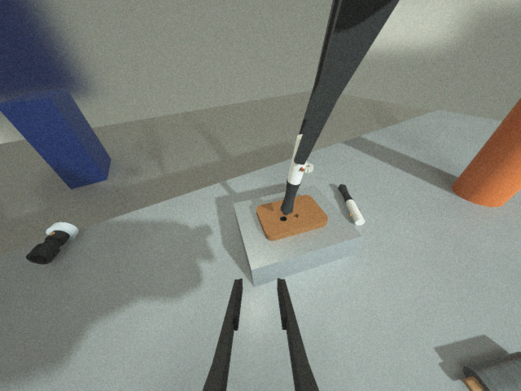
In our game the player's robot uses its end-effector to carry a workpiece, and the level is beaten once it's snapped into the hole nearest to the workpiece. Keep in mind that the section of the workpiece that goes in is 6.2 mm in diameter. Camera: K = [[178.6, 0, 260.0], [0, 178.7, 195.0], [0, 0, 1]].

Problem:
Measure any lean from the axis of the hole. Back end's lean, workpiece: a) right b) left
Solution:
a
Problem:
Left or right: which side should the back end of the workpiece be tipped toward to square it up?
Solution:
Left
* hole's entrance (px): (283, 218)
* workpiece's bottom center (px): (285, 213)
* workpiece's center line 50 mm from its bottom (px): (296, 172)
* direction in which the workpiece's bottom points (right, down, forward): [-0.08, 0.75, 0.66]
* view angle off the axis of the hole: 43°
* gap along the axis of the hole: 12.1 mm
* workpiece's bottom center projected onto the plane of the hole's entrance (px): (285, 221)
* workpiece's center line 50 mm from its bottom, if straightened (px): (288, 171)
